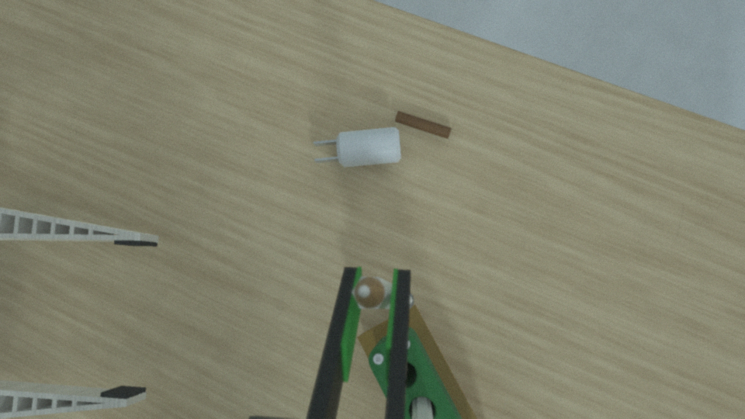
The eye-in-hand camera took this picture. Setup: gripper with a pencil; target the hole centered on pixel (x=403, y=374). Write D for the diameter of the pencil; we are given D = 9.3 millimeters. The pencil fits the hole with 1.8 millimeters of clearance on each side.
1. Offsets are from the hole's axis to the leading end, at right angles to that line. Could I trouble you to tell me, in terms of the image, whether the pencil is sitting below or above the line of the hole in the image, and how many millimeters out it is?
Above, 36 mm
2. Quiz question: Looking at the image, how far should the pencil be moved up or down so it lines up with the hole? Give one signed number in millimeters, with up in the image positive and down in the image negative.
-36 mm
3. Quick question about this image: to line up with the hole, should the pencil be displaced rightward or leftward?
It should be displaced leftward.
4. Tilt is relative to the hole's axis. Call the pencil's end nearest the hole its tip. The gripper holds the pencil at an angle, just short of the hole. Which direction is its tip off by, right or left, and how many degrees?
Right, 3 degrees
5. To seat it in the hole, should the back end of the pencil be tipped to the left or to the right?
right
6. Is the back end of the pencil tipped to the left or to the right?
left
